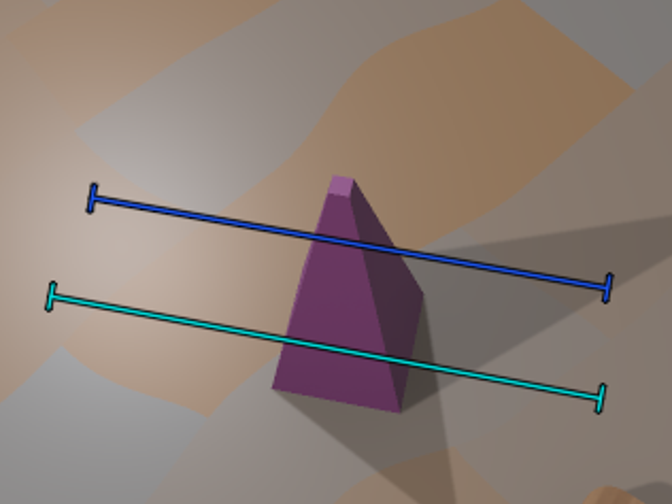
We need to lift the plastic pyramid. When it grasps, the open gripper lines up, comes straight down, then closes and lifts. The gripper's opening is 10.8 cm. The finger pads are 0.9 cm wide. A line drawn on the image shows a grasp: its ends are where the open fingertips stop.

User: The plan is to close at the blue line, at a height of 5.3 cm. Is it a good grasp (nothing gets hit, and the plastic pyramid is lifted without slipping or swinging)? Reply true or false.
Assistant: true
